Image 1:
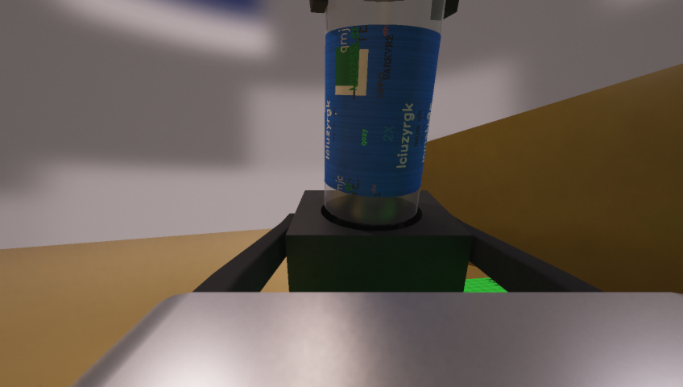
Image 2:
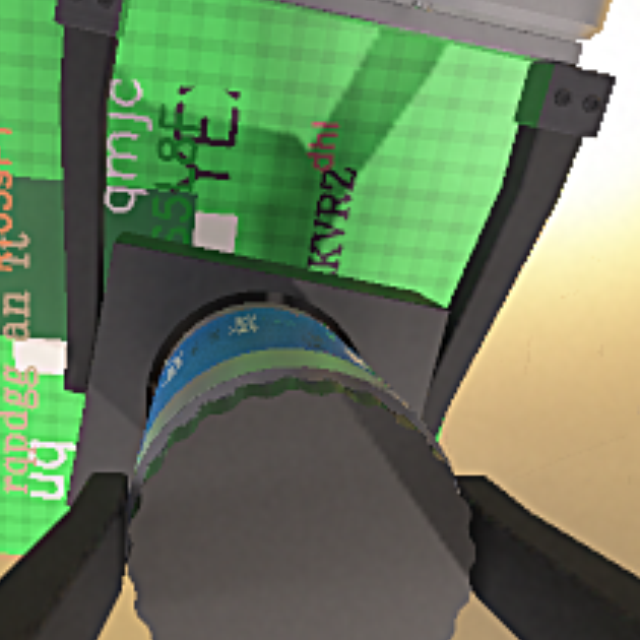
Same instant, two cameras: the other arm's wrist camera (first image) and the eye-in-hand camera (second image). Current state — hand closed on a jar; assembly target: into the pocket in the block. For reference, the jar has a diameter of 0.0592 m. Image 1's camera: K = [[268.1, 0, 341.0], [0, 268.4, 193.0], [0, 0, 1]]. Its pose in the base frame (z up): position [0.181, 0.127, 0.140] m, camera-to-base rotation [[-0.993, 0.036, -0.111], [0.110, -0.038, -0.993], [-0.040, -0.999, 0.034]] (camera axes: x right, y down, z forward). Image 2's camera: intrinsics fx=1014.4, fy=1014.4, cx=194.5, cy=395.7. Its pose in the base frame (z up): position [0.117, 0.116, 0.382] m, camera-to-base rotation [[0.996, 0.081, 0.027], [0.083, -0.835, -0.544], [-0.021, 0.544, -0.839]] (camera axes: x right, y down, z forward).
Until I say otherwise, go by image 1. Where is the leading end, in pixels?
(369, 206)

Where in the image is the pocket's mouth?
(370, 209)

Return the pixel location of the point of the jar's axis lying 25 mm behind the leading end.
(372, 169)

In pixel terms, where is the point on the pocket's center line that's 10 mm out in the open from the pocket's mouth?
(371, 194)

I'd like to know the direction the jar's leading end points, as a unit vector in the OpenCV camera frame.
[-0.03, 0.94, 0.34]

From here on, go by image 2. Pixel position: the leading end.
(258, 404)

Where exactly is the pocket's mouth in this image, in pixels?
(257, 402)

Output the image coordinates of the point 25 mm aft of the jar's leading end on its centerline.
(263, 422)

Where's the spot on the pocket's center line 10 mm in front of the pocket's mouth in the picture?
(259, 410)

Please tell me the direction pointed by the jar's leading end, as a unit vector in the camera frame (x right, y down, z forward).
[0.01, -0.18, 0.98]

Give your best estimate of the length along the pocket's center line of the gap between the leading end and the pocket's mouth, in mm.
1.6

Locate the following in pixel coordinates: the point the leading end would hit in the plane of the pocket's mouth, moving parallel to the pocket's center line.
(258, 403)

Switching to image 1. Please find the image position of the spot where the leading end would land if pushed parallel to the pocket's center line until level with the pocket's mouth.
(369, 209)

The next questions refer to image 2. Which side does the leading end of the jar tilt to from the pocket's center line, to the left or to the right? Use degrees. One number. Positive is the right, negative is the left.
1

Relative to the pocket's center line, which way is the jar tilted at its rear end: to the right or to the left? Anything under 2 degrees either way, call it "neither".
neither

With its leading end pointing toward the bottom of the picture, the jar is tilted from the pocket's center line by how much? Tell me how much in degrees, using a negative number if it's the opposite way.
2

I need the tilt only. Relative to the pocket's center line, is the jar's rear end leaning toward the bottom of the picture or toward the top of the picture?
up

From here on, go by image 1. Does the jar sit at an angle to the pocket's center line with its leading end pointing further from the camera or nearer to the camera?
further

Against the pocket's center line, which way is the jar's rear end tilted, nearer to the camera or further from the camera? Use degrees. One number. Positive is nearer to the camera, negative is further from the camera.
2

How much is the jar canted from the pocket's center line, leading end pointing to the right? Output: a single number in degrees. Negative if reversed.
-2

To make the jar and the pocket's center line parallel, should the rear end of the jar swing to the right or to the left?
left
